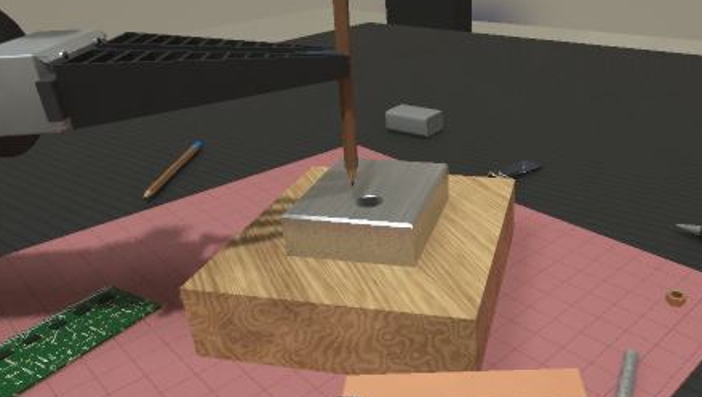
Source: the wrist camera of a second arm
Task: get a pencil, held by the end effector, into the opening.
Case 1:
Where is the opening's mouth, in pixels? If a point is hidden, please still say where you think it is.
(369, 201)
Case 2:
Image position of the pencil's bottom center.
(352, 185)
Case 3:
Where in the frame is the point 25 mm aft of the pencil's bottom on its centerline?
(349, 140)
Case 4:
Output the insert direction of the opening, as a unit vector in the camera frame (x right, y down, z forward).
[0.01, 0.90, 0.45]
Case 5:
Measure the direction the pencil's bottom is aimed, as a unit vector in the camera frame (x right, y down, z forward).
[-0.02, 0.89, 0.45]
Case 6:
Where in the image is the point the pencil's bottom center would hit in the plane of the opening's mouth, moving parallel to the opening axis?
(354, 203)
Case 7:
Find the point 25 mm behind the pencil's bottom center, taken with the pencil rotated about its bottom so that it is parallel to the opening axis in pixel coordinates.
(348, 140)
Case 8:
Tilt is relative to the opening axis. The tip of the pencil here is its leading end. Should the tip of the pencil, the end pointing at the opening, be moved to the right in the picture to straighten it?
Yes
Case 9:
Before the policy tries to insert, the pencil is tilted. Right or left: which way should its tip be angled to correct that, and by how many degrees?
Right, 2 degrees
